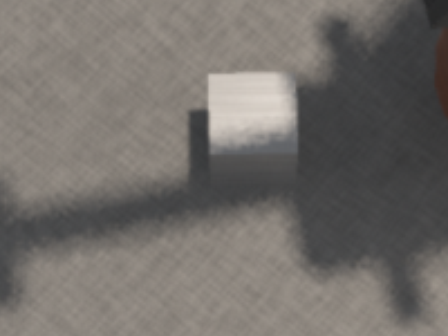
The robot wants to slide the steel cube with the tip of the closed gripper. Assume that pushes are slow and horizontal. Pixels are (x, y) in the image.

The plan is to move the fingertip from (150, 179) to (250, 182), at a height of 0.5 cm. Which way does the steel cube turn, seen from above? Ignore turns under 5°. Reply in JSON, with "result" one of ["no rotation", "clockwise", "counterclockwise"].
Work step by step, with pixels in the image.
In the image, it goes mostly right.
The center of mass is at (252, 130). Projected to the push's height, it's at (252, 141).
The push's line passes below the center of mass.
Pushing right, below the center of mass, turns it counterclockwise.
Answer: {"result": "counterclockwise"}
